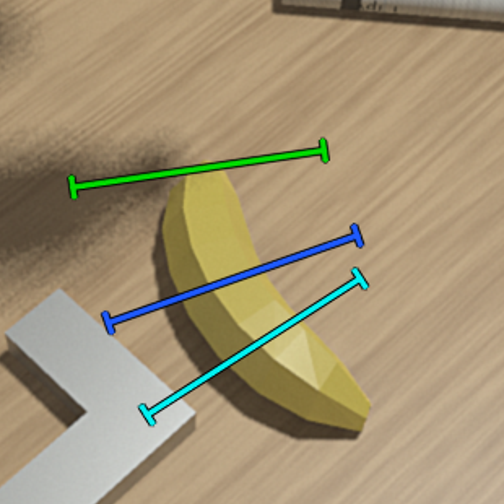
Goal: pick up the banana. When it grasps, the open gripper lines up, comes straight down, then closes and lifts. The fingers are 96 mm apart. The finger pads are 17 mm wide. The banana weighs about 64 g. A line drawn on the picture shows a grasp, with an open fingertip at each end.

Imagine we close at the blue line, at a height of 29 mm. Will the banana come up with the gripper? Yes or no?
No
